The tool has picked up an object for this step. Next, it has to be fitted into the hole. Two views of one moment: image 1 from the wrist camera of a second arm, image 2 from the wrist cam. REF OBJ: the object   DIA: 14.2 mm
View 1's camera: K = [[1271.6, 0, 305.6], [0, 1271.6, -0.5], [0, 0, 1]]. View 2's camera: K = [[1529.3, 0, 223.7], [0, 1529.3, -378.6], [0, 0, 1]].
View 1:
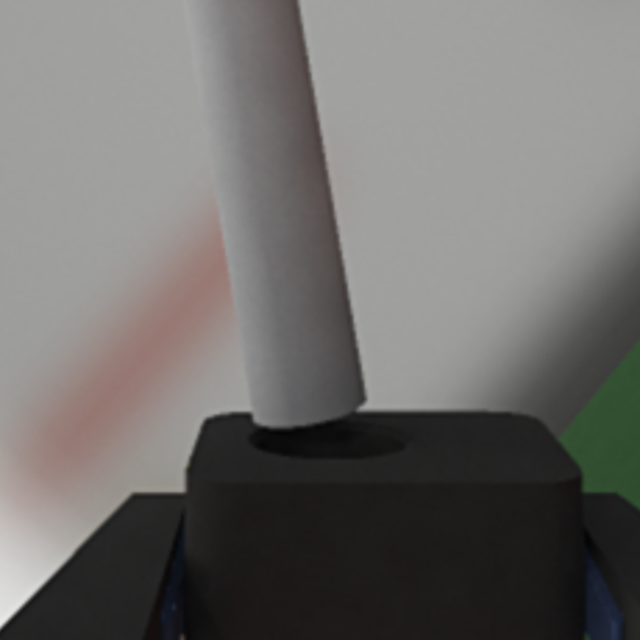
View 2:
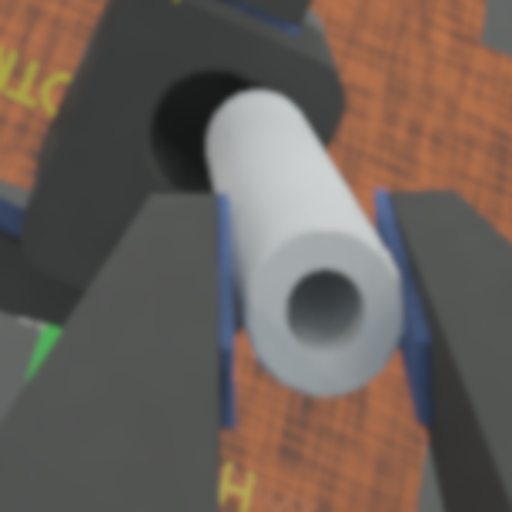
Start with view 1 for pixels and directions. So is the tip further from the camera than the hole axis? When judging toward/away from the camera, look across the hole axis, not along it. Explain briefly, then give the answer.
View 1: tip at (310, 407), hole at (330, 438)
View 2: tip at (258, 144), hole at (213, 138)
Let g be the gap along the axis, d the offset away from view 1's camera, and s the offset to the right in view 1
s ≈ -2.5 mm
In view 1 it looks 3.6 mm out along the axis: 0.98 g + 0.22 d = 3.6
In view 2 it looks 6.1 mm across the axis (right is positive): 0.87 d - 0.49 s = 6.1
Solving: g = 2.4 mm, d = 5.6 mm
=> yes

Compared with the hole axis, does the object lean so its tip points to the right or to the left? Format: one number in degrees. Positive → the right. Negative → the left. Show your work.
Tip at (310, 407)
30 mm back along its center line: (269, 165)
If it were straight, that would be at (310, 161)
The difference has a component of 40.6 px to the left
At about 8.02 px/mm, that's 40.6 / 8.02 = 5.1 mm
Its tail end leans asin(5.1 / 30) = 10° that way, so its tip points to the right
=> 10

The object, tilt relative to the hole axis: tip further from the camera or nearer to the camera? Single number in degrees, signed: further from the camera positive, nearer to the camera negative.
3
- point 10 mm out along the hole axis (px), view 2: (215, 165)
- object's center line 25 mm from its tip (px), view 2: (273, 181)
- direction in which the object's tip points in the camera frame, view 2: [-0.05, 0.16, 0.99]
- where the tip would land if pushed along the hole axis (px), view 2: (257, 138)
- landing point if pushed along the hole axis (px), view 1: (310, 428)

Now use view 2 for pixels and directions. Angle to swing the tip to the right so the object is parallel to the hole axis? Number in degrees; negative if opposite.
2

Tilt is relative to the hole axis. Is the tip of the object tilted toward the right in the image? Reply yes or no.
no

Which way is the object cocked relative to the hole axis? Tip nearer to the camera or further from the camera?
further

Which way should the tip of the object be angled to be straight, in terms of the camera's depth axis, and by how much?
Toward the camera, 10°
